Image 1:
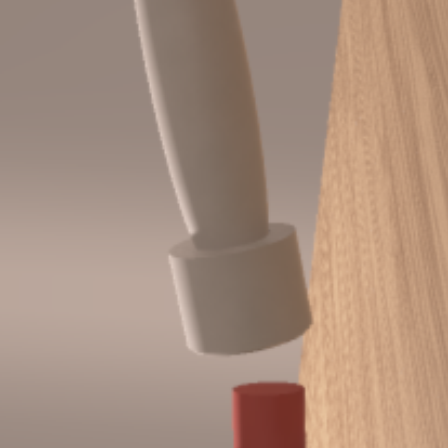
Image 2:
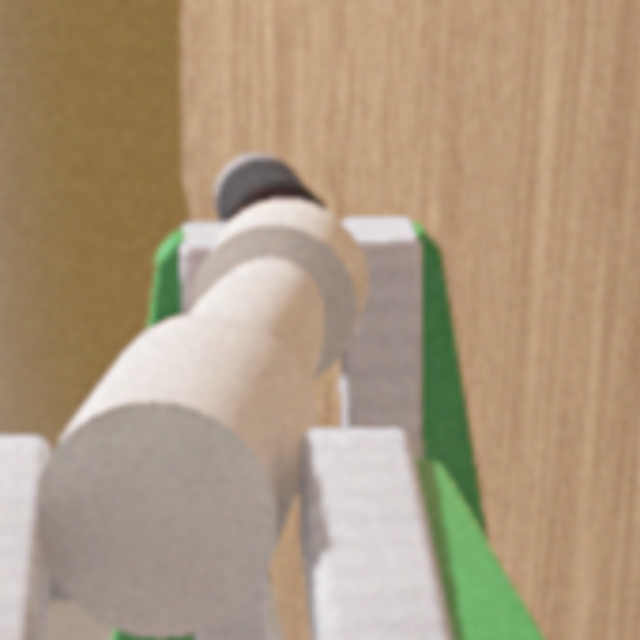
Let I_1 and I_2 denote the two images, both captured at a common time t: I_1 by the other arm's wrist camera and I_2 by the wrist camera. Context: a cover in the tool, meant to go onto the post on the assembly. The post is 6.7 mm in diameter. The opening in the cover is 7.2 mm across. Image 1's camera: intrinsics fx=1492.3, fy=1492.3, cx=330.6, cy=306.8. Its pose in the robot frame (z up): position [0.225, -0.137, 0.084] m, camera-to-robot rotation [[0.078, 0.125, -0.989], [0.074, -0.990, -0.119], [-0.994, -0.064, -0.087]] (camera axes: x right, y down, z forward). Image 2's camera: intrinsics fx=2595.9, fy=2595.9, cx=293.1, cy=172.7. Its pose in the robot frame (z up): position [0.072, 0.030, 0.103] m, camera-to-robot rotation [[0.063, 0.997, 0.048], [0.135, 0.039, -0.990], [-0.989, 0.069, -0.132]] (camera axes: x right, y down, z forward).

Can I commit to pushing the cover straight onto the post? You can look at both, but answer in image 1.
No. Tilt the cover's rear end 9.4 degrees right and 7.1 degrees farther from the camera, pivoting on its leading end. Shift the cover 1.5 mm right and 0.9 mm closer to the camera. Then push it straight on.

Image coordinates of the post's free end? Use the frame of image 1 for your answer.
(268, 388)

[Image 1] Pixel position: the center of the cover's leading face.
(250, 336)

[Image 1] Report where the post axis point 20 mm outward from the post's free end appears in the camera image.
(263, 169)

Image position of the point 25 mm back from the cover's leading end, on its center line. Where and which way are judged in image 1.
(197, 65)

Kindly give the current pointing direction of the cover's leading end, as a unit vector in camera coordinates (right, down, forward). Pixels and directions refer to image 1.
[0.17, 0.95, 0.25]

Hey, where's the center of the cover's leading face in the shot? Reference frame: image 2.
(289, 278)

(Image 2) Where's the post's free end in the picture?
(307, 284)

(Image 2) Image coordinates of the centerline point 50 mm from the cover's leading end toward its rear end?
(180, 473)

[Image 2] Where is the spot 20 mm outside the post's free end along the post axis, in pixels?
(321, 311)

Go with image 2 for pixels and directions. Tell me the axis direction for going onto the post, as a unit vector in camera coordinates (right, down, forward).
[-0.04, -0.04, 1.00]

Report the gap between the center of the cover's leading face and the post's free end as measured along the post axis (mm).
4.7 mm

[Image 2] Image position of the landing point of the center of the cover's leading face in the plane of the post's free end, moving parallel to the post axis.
(286, 273)

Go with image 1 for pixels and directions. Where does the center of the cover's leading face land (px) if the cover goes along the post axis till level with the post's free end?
(252, 386)

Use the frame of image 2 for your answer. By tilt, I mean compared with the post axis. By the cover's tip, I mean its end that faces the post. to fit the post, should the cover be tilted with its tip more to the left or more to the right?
left

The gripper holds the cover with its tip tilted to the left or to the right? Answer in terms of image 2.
The tip is tilted to the right.
